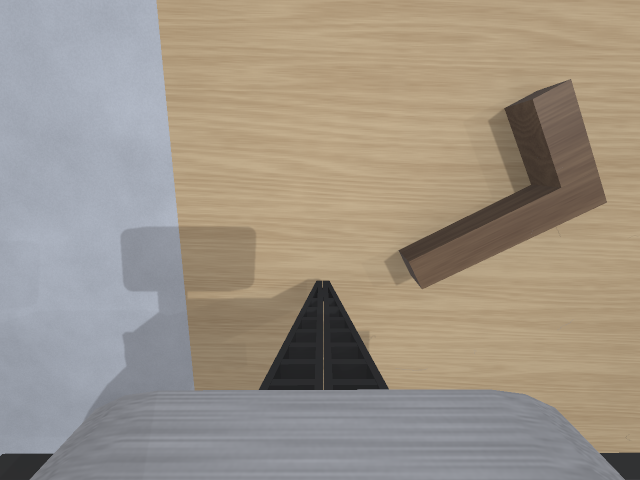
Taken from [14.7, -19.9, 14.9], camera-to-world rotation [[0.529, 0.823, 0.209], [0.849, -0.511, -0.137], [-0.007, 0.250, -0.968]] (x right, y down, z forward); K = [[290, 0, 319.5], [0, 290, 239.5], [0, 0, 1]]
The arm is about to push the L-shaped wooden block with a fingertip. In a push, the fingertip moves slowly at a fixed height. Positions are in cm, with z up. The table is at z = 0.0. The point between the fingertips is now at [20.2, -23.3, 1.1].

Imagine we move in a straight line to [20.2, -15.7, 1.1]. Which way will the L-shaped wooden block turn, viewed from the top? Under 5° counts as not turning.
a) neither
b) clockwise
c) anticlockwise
a
